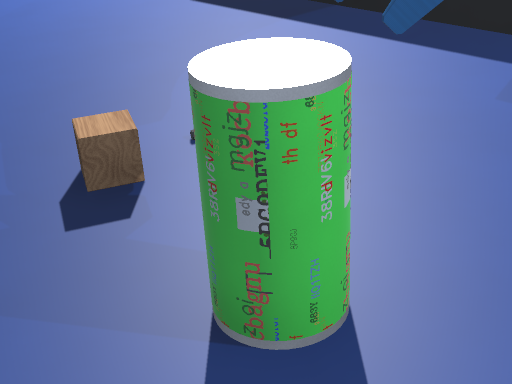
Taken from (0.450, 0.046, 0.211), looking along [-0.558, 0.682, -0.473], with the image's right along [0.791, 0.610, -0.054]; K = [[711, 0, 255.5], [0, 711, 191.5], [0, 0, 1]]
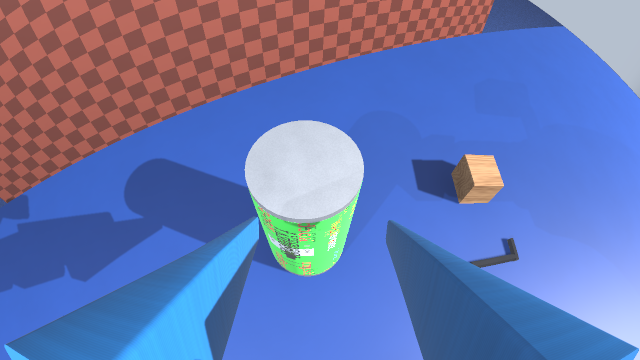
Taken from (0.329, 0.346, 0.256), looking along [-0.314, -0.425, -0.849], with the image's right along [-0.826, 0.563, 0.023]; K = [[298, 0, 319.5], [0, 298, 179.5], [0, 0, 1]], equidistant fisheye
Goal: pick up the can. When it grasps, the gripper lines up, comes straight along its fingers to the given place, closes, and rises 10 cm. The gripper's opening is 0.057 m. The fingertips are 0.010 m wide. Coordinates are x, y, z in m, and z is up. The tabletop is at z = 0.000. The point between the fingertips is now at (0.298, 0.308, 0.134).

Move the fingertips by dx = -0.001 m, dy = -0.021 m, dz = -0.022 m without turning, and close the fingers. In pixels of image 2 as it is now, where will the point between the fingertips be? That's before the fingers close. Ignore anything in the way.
(300, 214)

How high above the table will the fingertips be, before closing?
0.112 m

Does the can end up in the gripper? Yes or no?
No
